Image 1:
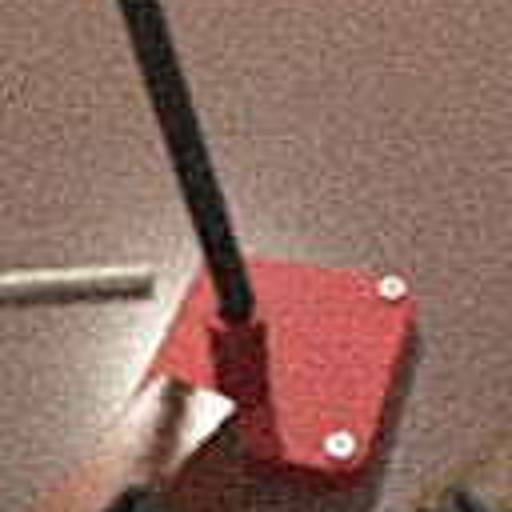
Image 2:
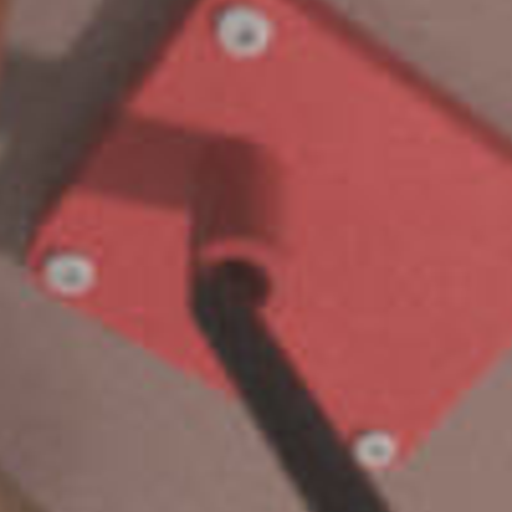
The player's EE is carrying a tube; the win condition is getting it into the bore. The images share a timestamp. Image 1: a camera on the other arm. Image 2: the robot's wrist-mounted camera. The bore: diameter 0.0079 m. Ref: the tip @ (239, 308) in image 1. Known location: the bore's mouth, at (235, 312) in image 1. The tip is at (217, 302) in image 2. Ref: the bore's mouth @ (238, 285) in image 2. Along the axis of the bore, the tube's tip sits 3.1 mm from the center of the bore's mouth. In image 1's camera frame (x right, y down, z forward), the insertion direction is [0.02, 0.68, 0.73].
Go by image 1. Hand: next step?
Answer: Tilt the tube's tail end 11.7 degrees right and 15.4 degrees closer to the camera, pivoting on its tip. Shift the tube 1 mm left and 2 mm farther from the camera. Then guide it straight in.
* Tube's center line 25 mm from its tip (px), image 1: (201, 193)
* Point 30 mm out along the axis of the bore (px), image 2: (234, 443)
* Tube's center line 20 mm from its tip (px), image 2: (267, 382)
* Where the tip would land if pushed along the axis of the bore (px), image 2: (217, 287)
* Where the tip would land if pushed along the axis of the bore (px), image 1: (240, 319)

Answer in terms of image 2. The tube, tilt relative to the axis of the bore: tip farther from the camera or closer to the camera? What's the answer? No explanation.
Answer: Farther

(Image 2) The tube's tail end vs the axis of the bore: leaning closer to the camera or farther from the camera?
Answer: Closer

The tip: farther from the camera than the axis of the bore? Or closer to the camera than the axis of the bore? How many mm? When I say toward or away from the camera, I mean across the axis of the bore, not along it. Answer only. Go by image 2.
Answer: 1 mm farther

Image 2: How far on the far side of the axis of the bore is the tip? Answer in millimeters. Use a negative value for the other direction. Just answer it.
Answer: 1
